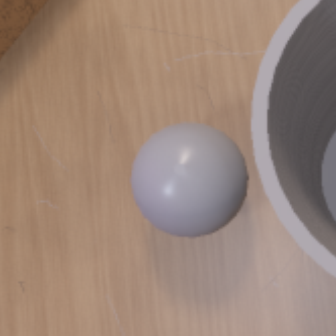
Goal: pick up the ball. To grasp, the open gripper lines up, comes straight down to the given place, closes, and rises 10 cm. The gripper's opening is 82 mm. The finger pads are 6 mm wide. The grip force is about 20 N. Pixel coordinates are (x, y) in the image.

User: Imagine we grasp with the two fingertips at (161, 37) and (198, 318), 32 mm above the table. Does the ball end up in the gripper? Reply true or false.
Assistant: false
